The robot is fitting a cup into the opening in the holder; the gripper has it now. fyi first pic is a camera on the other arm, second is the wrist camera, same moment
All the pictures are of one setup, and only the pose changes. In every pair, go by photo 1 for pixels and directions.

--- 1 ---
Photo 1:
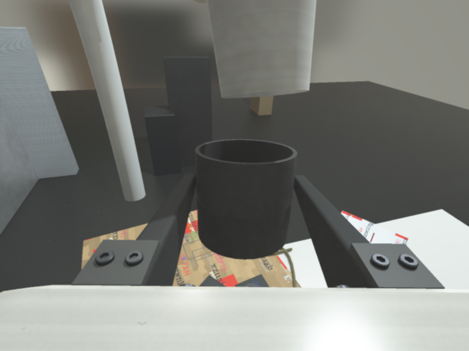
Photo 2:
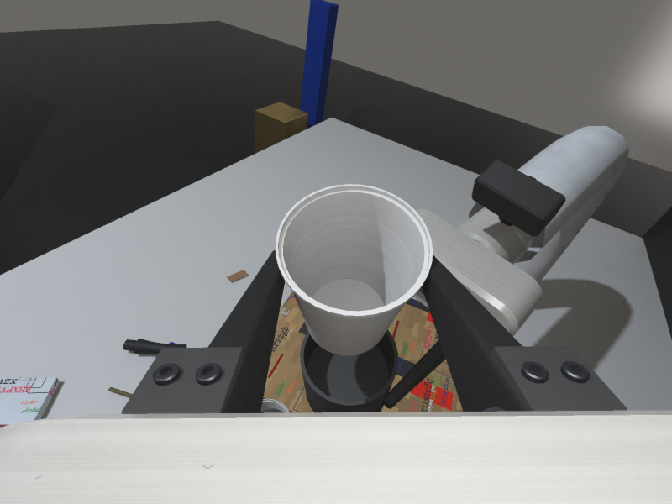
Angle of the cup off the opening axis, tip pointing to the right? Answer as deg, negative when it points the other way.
5.8
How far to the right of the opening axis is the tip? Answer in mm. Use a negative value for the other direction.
8.7
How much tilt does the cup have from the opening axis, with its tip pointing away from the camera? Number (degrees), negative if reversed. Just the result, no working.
-4.3
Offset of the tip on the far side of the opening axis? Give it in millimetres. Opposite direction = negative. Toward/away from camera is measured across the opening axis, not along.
-3.8
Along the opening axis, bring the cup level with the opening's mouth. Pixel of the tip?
(260, 151)
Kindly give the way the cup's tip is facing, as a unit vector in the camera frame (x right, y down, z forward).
[0.07, 0.96, 0.26]

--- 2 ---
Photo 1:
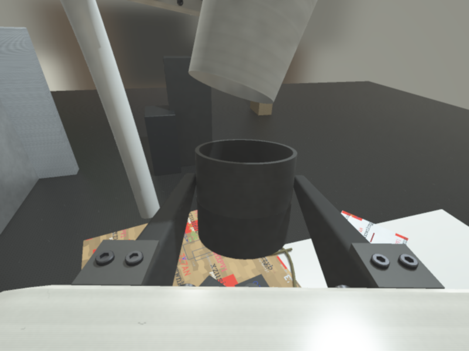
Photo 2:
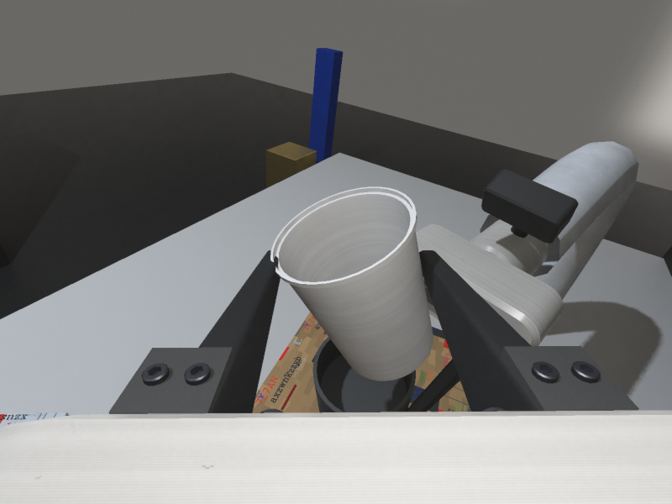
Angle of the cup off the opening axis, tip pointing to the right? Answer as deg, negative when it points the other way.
-16.9
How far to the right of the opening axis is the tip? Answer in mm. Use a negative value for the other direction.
-8.7
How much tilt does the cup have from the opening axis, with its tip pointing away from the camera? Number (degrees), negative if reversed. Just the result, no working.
-9.4
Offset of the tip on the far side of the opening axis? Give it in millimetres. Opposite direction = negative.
-6.9
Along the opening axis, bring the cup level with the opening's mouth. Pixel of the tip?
(230, 151)
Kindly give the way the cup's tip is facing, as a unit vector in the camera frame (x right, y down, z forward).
[-0.32, 0.93, 0.18]

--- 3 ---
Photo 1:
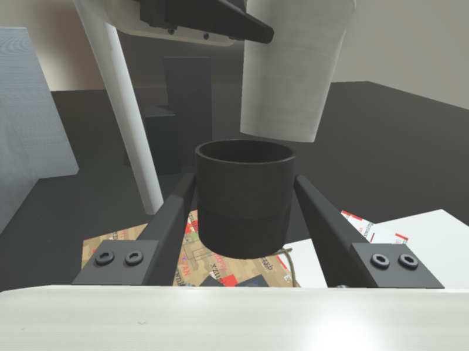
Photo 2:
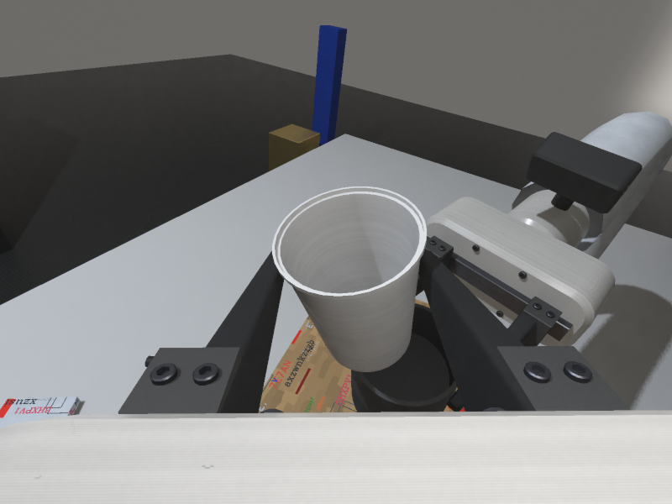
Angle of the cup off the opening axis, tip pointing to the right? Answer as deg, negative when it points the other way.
-5.1
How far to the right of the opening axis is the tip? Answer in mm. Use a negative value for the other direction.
17.8
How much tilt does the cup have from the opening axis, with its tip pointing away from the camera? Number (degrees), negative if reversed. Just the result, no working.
-5.7
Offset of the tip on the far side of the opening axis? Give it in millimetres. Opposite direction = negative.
12.3
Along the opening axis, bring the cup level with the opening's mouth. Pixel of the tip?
(275, 146)
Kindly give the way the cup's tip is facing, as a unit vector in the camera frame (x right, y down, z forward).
[-0.12, 0.96, 0.25]
